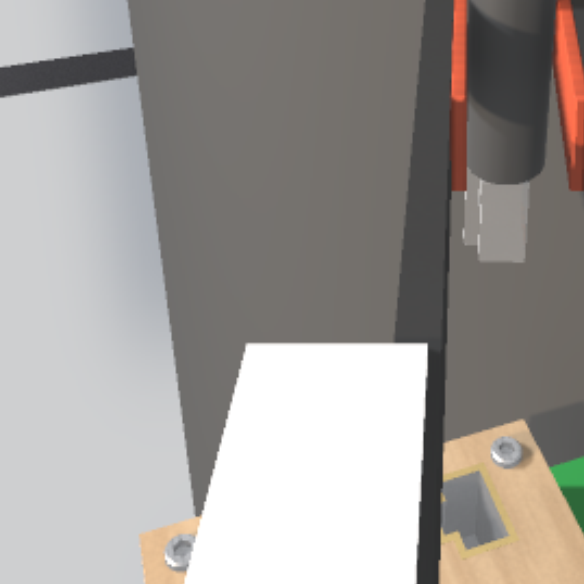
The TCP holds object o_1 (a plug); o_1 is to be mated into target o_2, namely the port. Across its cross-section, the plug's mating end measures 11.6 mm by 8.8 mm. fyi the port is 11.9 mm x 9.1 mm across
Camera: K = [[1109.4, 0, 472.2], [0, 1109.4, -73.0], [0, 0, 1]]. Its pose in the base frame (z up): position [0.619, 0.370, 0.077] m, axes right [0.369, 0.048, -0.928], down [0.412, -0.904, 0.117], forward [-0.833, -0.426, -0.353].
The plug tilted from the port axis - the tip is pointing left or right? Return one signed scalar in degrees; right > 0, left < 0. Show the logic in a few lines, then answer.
Tip at [500, 234]
30 mm back along its center line: [508, 68]
If it were straight, that would be at [513, 63]
The difference has a component of 4.5 px left
At about 7.31 px/mm, that's 4.5 / 7.31 = 0.6 mm
Its rear end leans asin(0.6 / 30) = 1° that way, so its tip points right
Answer: +1
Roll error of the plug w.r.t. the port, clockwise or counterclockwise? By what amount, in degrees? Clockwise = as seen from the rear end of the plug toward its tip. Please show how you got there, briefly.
Across its tip, its midline runs from [471, 234] to [530, 235]
Matched to the port, that would run from [473, 241] to [527, 227]
So it's rolled about 22° clockwise
Answer: clockwise, 22 deg
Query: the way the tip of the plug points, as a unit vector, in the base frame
[-0.03, -1.00, -0.04]
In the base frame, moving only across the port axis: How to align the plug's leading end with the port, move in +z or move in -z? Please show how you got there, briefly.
Move right ≈ -1.1 mm, along [0.43, 0.00, -0.90]
Move away from the camera ≈ -14.9 mm, along [-0.90, 0.00, -0.43]
z: -1.1 × -0.9 + -14.9 × -0.43 = 7.4 mm
Answer: +z
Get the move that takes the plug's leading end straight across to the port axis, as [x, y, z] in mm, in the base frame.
[13.0, 0.0, 7.5]
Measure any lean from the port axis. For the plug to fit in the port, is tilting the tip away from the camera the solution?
No
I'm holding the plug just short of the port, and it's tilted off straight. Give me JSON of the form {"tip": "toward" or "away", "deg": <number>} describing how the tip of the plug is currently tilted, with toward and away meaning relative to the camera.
{"tip": "away", "deg": 2}
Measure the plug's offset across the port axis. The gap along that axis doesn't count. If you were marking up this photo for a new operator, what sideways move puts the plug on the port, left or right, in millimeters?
Left, 1.1 mm
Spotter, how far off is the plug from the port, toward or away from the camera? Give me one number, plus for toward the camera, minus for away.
-14.9 mm
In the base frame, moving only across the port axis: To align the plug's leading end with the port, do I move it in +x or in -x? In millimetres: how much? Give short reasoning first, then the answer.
Move right ≈ -1.1 mm, along [0.43, 0.00, -0.90]
Move away from the camera ≈ -14.9 mm, along [-0.90, 0.00, -0.43]
x: -1.1 × 0.43 + -14.9 × -0.9 = 12.9 mm
Answer: +x, 12.9 mm
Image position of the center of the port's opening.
[473, 509]
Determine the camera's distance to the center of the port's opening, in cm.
19.1 cm
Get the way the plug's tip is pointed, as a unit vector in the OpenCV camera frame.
[-0.02, 0.89, 0.46]
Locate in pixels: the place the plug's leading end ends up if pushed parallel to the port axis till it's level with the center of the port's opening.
[486, 428]
